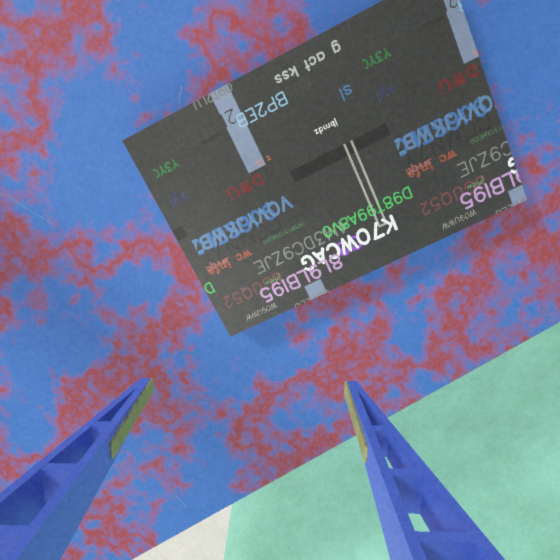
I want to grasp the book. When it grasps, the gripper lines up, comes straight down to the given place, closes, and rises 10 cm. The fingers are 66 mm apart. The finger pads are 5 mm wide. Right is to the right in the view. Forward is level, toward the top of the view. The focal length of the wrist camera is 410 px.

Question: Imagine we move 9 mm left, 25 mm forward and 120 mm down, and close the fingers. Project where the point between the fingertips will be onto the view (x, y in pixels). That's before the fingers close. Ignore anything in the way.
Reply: [247, 252]

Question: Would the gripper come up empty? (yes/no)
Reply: yes

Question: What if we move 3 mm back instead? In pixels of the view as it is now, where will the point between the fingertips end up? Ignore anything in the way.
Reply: [249, 393]

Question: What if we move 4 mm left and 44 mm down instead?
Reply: [247, 337]

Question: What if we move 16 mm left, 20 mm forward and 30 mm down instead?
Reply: [215, 305]

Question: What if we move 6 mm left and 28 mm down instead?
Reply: [239, 352]
